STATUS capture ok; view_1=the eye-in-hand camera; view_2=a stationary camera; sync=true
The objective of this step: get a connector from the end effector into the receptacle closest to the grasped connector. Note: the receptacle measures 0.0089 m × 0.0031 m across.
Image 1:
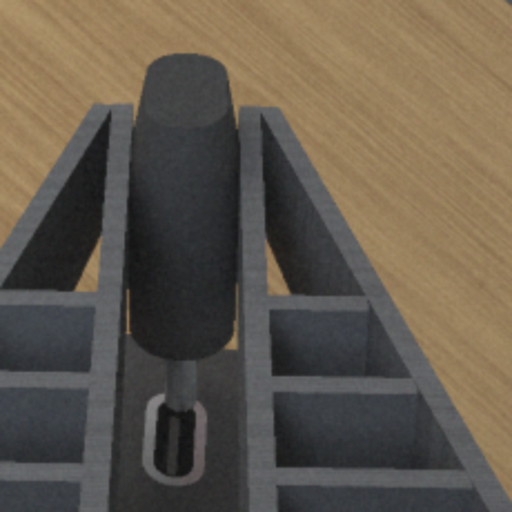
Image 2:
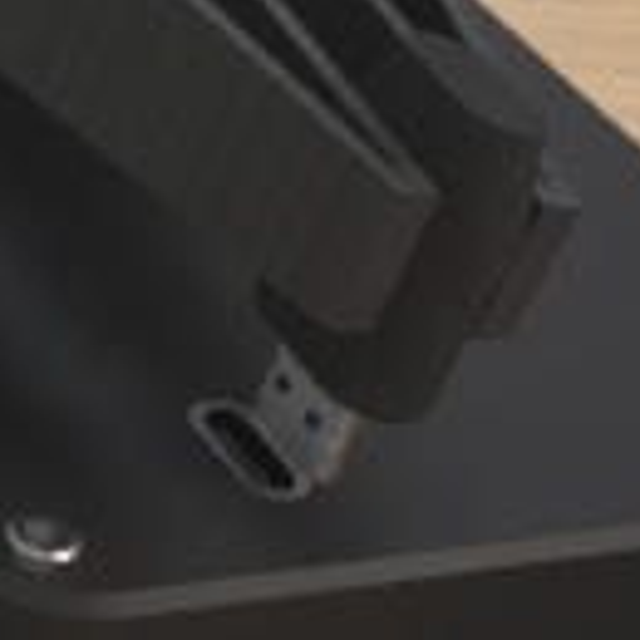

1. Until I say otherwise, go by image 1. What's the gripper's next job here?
Tilt the connector's tail end 8.6° right and 2.3° closer to the camera, pivoting on its leading end. Shift the connector 3.6 mm closer to the camera. Then guide it straight in.
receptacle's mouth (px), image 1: (174, 438)
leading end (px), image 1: (180, 380)
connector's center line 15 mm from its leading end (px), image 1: (183, 221)
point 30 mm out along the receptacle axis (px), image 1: (239, 127)
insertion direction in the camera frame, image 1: [-0.16, 0.86, 0.49]
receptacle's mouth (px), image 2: (248, 449)
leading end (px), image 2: (291, 445)
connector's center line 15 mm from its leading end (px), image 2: (392, 246)
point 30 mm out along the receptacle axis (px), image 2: (379, 30)
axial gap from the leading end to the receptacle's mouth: 2.9 mm
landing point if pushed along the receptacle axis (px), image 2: (279, 483)
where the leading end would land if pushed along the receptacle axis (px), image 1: (175, 407)
